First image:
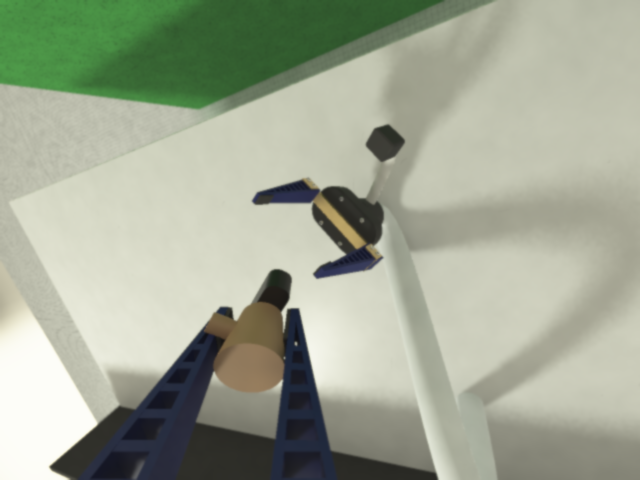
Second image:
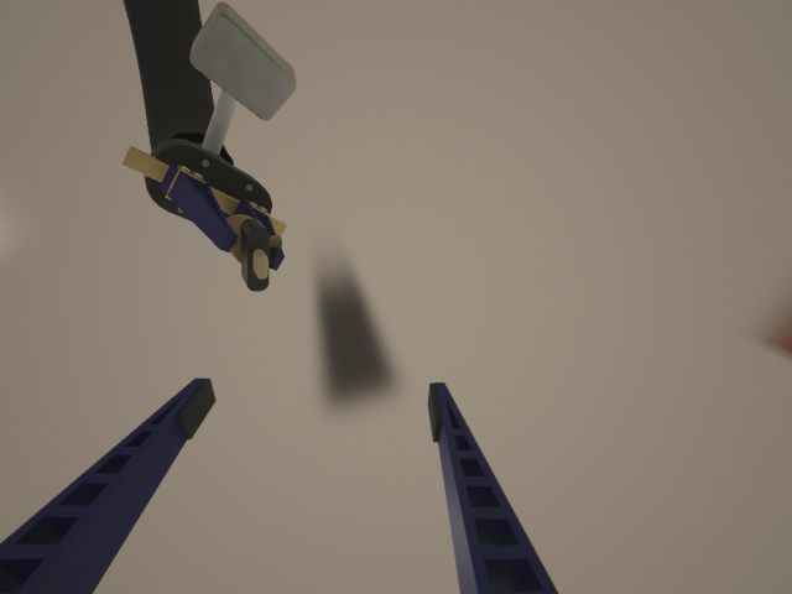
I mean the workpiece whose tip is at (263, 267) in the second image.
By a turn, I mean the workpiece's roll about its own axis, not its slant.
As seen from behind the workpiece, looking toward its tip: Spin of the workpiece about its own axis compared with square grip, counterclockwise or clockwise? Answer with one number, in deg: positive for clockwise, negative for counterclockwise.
28

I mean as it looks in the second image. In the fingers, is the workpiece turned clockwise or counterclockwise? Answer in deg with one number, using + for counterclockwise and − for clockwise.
28

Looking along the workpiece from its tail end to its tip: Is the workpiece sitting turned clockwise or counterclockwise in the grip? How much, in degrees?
28° clockwise

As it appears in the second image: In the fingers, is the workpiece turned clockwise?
no
